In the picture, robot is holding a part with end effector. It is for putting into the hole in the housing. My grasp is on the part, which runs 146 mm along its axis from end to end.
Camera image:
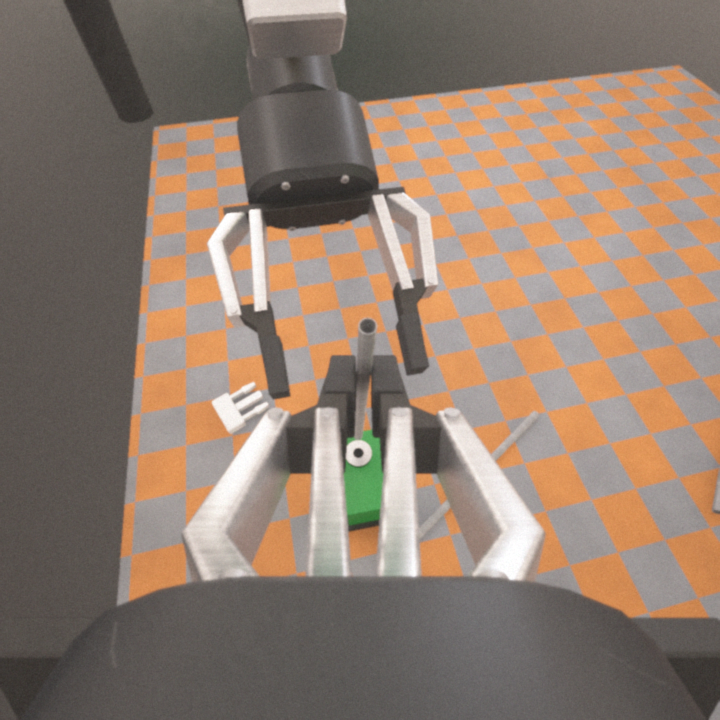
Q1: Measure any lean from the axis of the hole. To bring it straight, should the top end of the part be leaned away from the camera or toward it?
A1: Lean it 9 degrees away from the camera.
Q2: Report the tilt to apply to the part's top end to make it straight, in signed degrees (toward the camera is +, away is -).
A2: -9°
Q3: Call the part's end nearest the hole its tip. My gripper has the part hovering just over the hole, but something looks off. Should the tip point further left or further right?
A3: Further right.
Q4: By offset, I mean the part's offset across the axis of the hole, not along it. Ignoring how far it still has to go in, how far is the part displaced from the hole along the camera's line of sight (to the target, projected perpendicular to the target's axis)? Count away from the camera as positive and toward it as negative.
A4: +5.6 mm
